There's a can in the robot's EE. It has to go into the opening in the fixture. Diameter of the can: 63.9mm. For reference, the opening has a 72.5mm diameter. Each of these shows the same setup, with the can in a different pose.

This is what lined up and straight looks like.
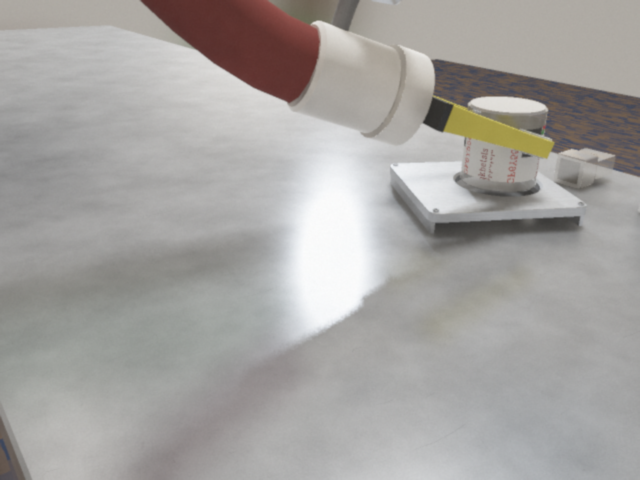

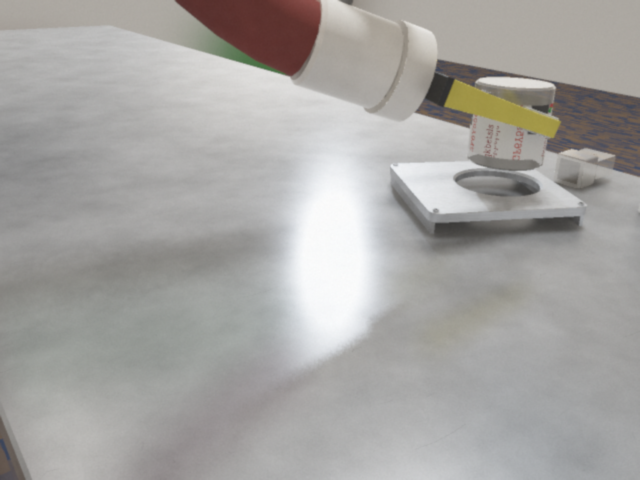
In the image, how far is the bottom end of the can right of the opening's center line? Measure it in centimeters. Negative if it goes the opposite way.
+0.33
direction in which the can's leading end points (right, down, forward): [-0.04, 0.93, 0.37]

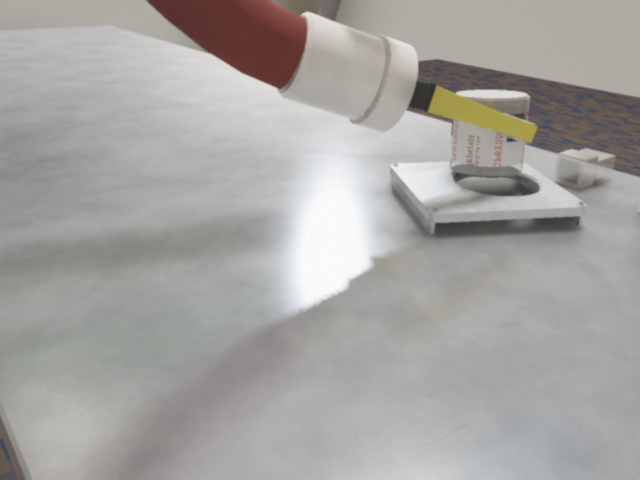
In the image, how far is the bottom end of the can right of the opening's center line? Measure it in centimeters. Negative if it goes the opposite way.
-1.14
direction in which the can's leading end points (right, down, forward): [0.01, 0.94, 0.33]

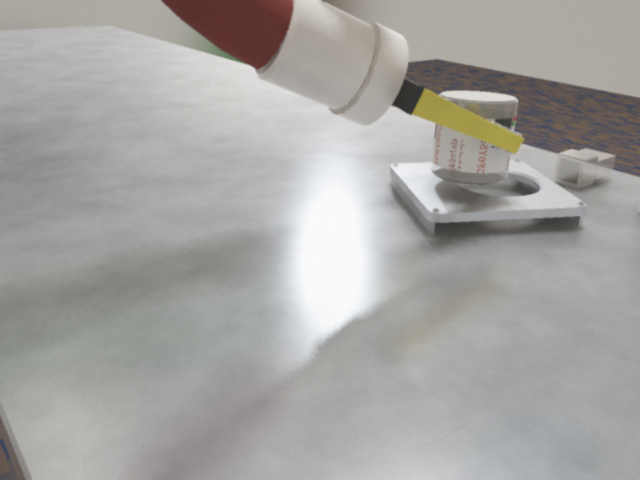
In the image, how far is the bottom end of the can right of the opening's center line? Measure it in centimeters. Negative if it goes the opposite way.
-2.45
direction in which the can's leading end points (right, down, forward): [-0.04, 0.94, 0.34]

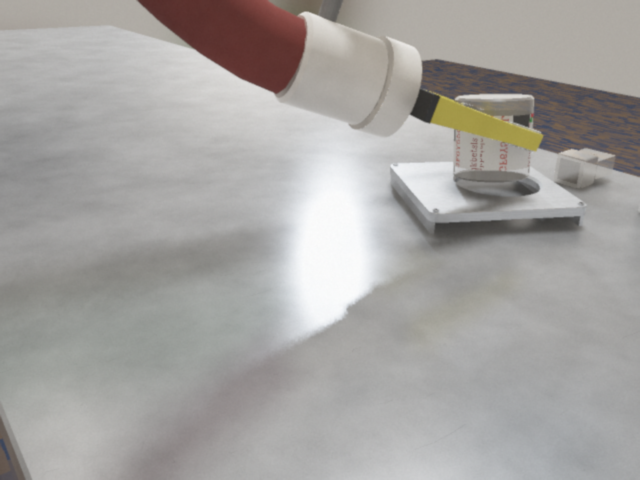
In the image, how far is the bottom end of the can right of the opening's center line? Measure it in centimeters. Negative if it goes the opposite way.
-0.62
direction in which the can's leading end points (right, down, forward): [0.03, 0.96, 0.27]

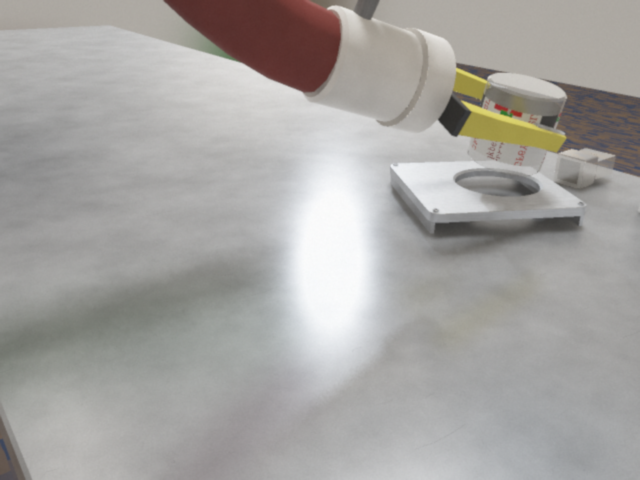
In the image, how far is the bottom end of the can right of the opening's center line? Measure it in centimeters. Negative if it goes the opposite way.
+0.23
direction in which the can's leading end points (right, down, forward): [-0.15, 0.84, 0.51]

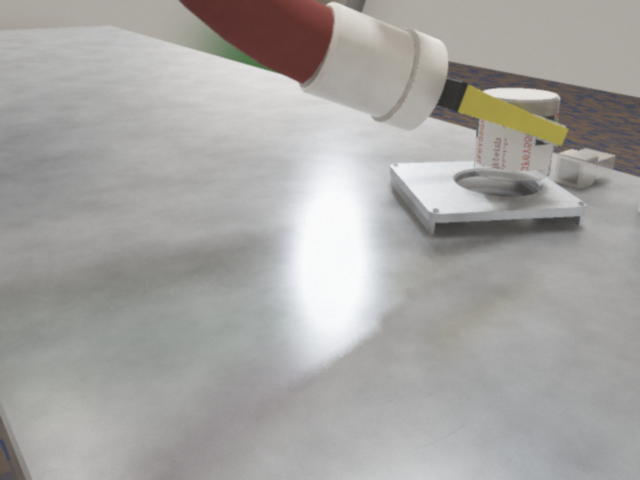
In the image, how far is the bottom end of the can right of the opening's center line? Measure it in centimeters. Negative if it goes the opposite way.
+1.00
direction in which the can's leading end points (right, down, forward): [0.00, 0.93, 0.37]

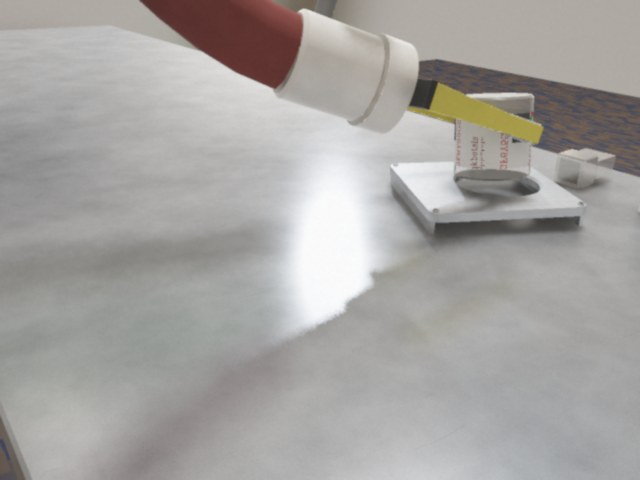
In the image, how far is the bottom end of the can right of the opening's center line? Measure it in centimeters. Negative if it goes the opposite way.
-0.57
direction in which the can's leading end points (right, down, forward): [0.04, 0.96, 0.26]
